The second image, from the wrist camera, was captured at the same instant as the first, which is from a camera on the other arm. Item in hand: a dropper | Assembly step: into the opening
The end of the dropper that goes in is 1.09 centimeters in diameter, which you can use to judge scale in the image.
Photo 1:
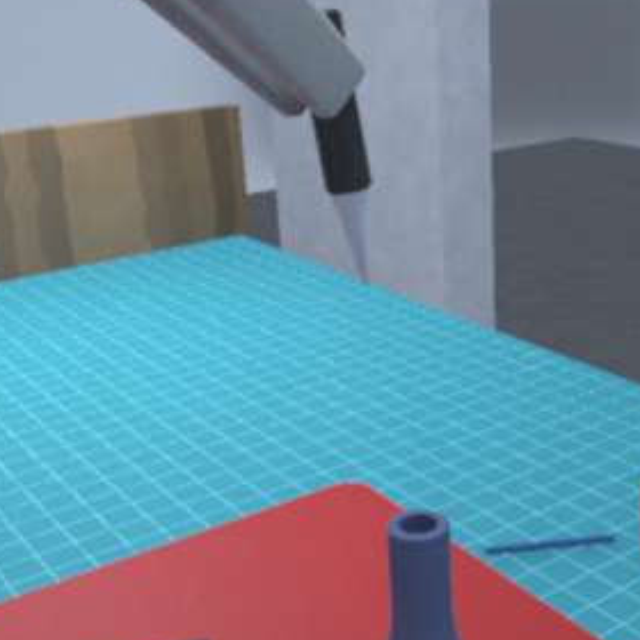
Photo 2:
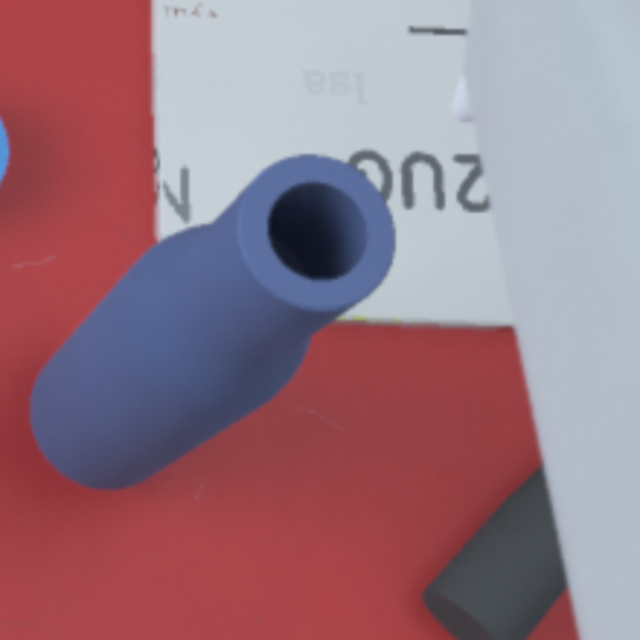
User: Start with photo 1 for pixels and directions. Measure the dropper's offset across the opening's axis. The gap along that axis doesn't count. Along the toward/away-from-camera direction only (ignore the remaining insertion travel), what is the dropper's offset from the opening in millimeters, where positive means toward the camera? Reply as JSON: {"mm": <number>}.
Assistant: {"mm": -3}
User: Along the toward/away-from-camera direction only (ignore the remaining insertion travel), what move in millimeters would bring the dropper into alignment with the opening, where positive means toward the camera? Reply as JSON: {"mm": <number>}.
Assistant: {"mm": 3}
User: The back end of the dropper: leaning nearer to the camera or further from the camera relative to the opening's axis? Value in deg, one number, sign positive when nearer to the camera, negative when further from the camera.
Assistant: -2
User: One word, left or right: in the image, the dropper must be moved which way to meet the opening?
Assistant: right
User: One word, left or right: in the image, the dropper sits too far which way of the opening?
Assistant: left
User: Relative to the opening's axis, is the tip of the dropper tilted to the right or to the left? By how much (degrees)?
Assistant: 7° right
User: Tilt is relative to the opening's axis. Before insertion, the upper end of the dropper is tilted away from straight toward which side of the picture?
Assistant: Left
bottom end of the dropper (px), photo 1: (367, 284)
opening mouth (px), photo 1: (418, 524)
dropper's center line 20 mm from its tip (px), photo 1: (354, 215)
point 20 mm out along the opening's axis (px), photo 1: (415, 463)
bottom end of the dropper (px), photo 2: (464, 109)
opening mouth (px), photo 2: (317, 231)
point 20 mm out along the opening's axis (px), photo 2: (367, 187)
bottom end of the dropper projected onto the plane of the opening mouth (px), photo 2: (248, 293)
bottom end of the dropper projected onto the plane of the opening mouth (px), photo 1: (380, 521)
